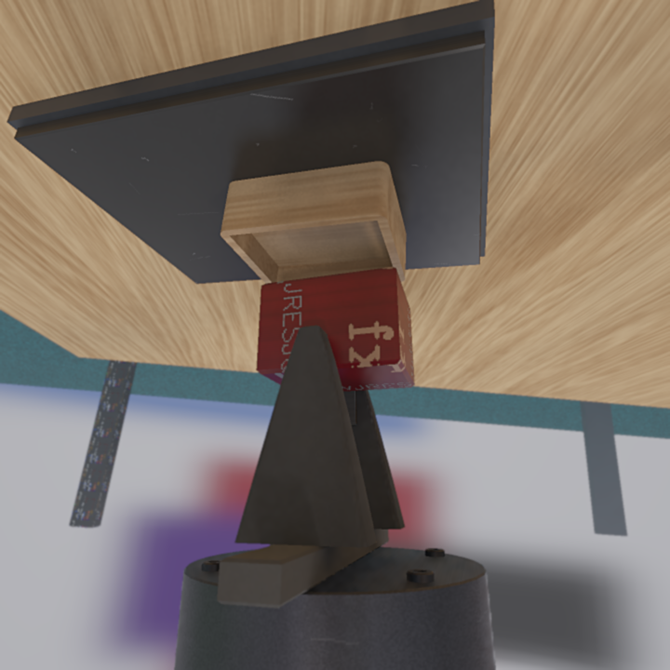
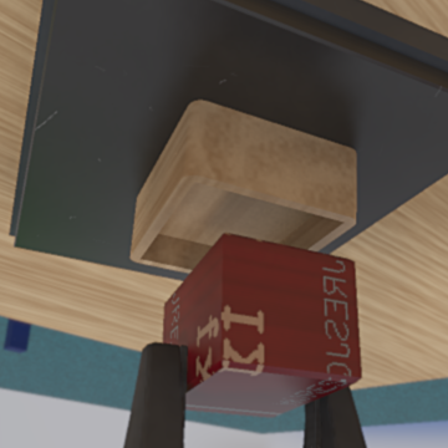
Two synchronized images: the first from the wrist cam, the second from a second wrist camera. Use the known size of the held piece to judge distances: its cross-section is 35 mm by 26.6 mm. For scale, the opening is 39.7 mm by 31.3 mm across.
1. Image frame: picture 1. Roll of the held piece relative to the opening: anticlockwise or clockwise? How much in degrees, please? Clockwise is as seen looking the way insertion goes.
0°
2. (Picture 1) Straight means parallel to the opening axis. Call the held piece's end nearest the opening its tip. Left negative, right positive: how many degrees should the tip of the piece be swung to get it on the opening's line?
4°
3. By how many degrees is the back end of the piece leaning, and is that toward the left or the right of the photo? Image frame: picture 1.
4°, toward the right.
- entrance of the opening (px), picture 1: [318, 258]
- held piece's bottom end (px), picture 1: [340, 294]
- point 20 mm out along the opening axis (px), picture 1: [312, 324]
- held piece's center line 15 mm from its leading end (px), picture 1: [340, 346]
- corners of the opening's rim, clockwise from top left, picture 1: [229, 235], [377, 220], [397, 279], [275, 286]
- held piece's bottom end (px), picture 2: [251, 280]
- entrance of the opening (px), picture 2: [233, 242]
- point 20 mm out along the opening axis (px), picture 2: [227, 330]
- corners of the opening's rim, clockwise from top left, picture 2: [194, 182], [344, 222], [260, 284], [139, 259]
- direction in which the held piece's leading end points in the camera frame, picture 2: [0.00, -0.95, 0.33]
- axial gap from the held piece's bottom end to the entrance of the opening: 11 mm
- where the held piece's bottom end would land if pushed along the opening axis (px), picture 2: [254, 233]
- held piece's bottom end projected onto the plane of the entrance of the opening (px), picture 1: [342, 260]
